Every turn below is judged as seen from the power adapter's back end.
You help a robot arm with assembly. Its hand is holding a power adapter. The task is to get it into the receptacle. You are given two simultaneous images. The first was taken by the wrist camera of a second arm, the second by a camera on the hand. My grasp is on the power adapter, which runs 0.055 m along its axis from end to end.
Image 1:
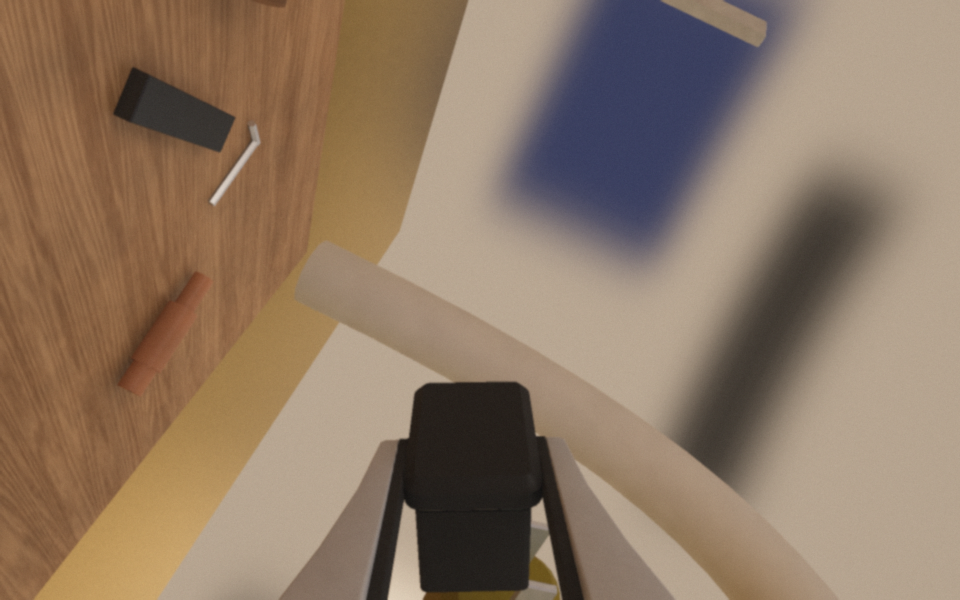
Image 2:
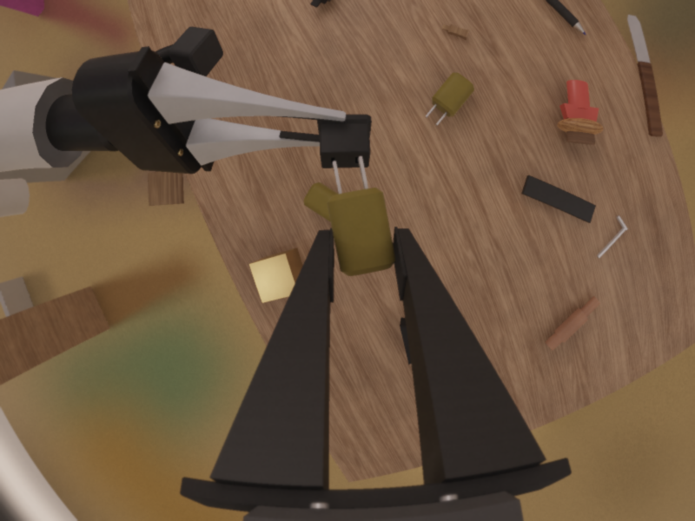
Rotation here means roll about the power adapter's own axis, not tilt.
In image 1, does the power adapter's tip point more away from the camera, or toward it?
toward

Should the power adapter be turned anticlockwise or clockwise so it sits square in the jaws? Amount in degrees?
2 degrees anticlockwise
